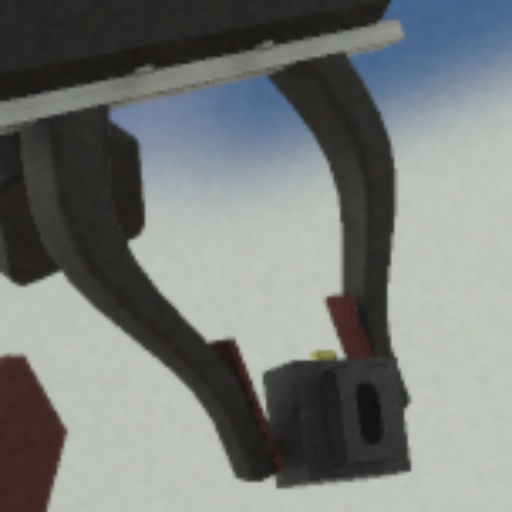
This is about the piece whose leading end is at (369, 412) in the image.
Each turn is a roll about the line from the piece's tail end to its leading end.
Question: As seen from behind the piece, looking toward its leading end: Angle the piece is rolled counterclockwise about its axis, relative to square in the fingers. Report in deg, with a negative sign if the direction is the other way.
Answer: 19

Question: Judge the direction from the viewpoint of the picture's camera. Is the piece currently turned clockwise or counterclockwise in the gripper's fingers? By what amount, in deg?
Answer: clockwise, 19 degrees

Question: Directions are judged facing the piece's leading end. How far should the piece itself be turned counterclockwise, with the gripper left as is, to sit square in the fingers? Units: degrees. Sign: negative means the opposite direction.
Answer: 19
